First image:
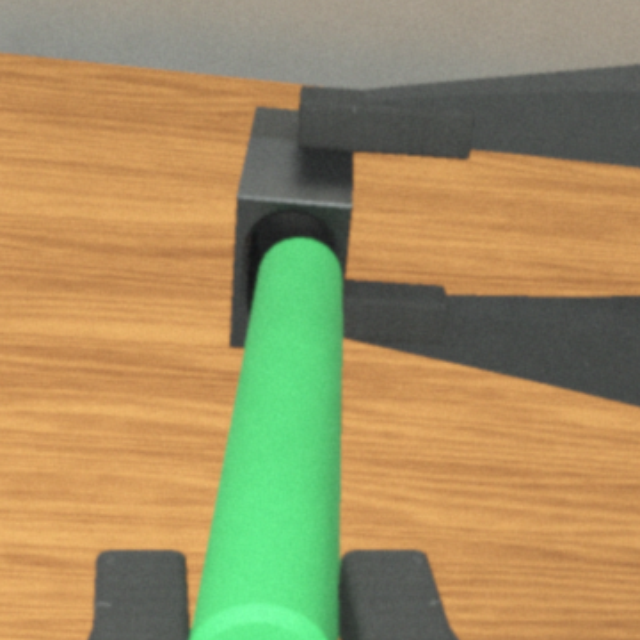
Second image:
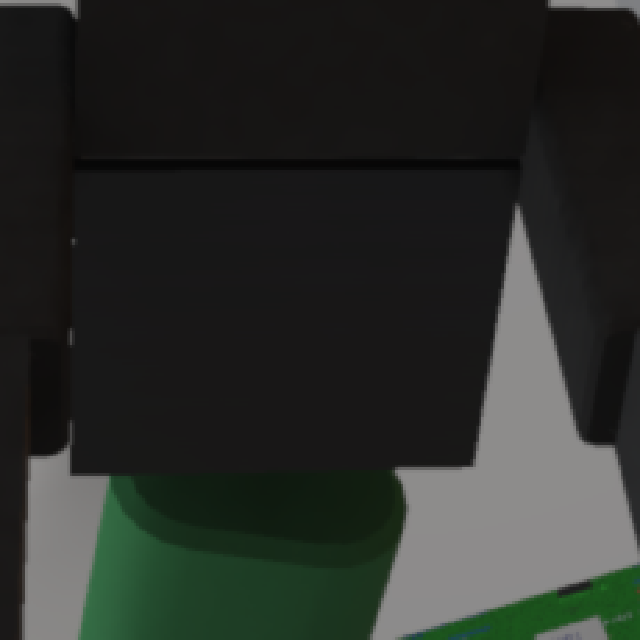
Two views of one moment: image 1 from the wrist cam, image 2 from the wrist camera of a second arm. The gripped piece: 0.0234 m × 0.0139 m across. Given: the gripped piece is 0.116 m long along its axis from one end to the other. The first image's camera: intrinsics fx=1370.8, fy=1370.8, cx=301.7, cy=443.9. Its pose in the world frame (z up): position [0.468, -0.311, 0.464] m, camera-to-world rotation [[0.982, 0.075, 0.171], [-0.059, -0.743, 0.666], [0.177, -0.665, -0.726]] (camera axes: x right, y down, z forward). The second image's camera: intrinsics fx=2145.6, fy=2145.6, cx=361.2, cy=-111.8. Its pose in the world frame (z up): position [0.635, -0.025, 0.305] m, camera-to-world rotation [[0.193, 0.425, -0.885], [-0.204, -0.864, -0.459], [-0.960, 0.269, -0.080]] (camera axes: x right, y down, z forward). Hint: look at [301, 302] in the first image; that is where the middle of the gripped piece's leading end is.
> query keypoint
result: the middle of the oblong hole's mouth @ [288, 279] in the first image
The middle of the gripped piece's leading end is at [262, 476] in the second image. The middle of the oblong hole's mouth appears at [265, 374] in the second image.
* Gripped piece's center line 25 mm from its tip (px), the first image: [296, 357]
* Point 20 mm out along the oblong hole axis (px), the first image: [282, 331]
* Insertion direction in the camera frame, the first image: [0.04, -0.52, 0.85]
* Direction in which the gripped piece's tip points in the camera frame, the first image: [0.03, -0.43, 0.90]
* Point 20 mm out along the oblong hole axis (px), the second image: [250, 549]
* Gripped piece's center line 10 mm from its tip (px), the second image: [241, 562]
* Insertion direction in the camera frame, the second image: [0.08, -0.83, -0.55]
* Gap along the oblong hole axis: 8.4 mm
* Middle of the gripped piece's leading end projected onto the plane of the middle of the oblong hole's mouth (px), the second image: [269, 400]
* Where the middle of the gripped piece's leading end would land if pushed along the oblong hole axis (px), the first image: [303, 281]
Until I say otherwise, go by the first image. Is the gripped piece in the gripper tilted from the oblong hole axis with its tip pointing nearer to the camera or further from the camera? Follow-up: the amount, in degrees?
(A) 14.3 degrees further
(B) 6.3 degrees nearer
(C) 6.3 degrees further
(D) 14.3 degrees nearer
C
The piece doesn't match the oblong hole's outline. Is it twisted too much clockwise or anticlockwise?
anticlockwise
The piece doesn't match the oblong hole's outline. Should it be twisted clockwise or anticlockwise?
clockwise
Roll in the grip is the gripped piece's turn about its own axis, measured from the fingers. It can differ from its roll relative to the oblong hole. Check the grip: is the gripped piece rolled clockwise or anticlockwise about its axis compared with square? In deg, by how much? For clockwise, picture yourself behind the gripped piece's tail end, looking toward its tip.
5.8 degrees anticlockwise
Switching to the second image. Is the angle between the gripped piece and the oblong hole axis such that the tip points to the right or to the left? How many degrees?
6.2 degrees right
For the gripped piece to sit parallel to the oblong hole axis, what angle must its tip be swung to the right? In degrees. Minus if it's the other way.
-6.2
